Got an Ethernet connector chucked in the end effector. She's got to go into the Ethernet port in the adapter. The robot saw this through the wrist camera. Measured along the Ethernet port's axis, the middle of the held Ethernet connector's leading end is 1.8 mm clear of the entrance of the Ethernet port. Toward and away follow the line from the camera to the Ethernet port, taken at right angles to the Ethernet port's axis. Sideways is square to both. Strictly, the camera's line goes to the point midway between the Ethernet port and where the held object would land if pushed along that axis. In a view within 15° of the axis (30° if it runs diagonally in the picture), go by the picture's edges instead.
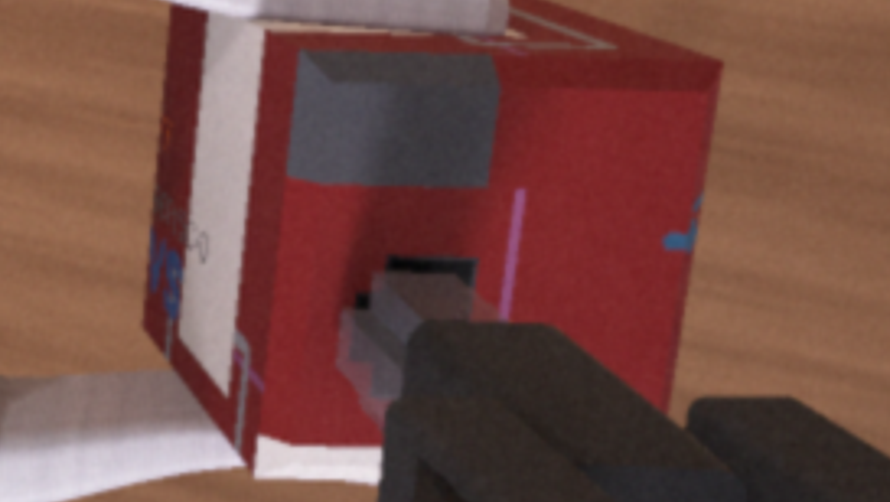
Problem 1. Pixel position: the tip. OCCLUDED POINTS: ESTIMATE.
(405, 338)
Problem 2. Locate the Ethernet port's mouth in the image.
(423, 328)
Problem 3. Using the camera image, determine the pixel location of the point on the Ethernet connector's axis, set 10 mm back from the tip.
(450, 384)
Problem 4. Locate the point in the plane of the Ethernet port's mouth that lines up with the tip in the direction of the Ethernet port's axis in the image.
(396, 331)
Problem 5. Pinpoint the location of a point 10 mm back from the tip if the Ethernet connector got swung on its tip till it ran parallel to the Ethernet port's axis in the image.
(458, 384)
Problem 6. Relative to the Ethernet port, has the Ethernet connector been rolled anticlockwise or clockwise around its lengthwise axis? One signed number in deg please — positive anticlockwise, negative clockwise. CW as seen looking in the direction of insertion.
0
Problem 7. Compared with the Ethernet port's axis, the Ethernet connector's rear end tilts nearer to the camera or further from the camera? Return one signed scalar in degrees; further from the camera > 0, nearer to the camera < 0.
-3
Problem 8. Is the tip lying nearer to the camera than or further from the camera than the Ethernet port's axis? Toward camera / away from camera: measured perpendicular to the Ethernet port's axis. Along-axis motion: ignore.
nearer
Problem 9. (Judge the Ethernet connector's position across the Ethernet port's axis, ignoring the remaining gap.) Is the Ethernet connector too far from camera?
No
